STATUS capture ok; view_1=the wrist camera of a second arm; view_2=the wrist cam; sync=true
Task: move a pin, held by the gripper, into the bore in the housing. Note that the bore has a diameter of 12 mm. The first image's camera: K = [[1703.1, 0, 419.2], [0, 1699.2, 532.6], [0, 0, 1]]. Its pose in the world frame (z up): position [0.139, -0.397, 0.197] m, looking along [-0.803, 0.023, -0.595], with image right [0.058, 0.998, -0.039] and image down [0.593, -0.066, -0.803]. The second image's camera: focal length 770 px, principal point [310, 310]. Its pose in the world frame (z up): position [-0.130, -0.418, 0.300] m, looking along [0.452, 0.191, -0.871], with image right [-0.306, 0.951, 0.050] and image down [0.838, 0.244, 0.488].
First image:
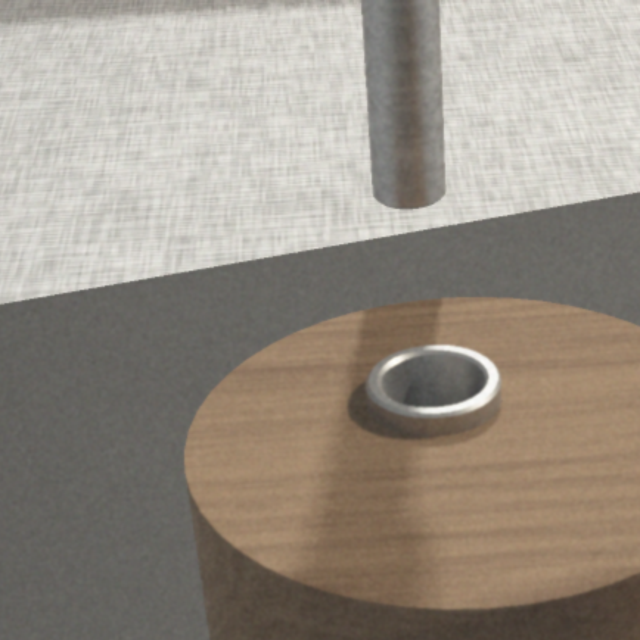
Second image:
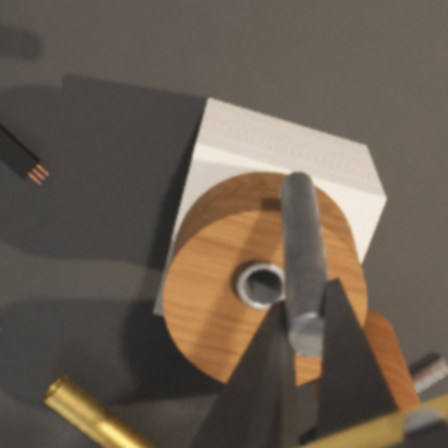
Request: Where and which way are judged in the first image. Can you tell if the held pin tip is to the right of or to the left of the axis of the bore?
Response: left
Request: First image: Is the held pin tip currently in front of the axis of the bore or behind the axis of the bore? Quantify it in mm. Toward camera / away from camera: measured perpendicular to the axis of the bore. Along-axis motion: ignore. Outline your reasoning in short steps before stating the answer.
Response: The first image: tip at [409, 194], bore at [433, 378]
The second image: tip at [297, 187], bore at [263, 287]
Let g be the gap along the axis, d the offset away from the first image's camera, and s the offset to the right in the first image
s ≈ -1.9 mm
In the first image it looks 23.6 mm out along the axis: 0.85 g + 0.52 d = 23.6
In the second image it looks -27.3 mm out along the axis: 0.46 g - 0.84 d + 0.27 s = -27.3
Solving: g = 6.2 mm, d = 35.3 mm
So: behind, 35.3 mm
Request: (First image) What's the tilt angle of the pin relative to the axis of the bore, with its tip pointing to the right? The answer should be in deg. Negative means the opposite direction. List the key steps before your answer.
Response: Tip at [409, 194]
20 mm back along its center line: [402, 43]
If it were straight, that would be at [402, 43]
The difference has a component of 0.0 px to the right
At about 8.25 px/mm, that's 0.0 / 8.25 = 0.0 mm
Its rear end leans asin(0.0 / 20) = 0° that way
So: 0
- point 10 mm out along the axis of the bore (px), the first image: [430, 300]
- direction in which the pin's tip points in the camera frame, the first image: [0.04, 0.80, 0.60]
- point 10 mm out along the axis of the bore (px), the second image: [263, 303]
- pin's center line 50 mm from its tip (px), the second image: [305, 268]
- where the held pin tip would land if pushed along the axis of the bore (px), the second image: [296, 179]
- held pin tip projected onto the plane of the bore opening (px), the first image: [411, 238]
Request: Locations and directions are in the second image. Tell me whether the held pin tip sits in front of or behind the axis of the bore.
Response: in front
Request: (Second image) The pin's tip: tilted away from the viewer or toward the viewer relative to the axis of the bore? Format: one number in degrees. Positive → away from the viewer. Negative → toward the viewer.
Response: 0
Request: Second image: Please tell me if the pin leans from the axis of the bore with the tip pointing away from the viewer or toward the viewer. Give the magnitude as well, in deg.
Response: 0°
